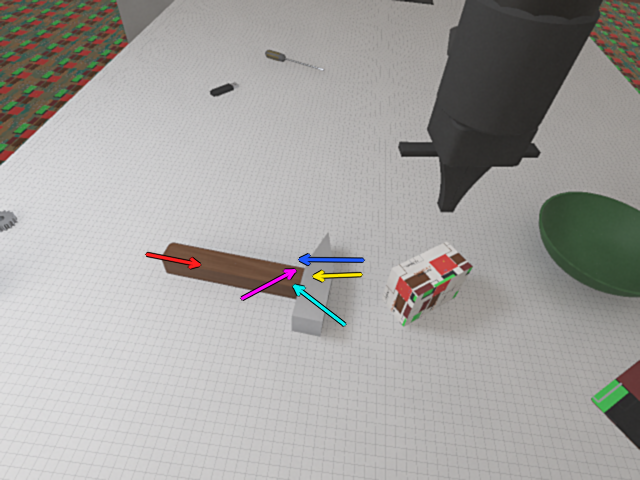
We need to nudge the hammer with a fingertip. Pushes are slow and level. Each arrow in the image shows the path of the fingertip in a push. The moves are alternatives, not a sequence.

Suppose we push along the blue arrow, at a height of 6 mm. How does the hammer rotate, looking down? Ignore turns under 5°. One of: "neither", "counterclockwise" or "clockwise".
counterclockwise

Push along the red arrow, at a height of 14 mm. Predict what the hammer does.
It slides along with almost no turn.
